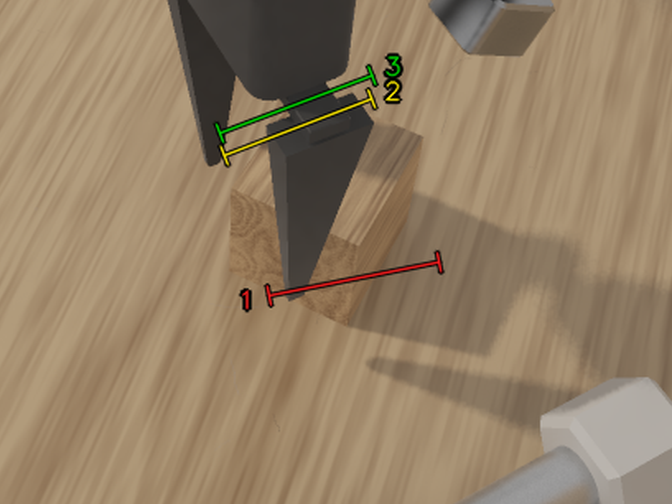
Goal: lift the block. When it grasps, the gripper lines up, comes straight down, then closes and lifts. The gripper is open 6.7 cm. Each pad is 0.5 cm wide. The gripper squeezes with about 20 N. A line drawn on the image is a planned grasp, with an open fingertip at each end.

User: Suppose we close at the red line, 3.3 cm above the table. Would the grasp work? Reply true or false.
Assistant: false
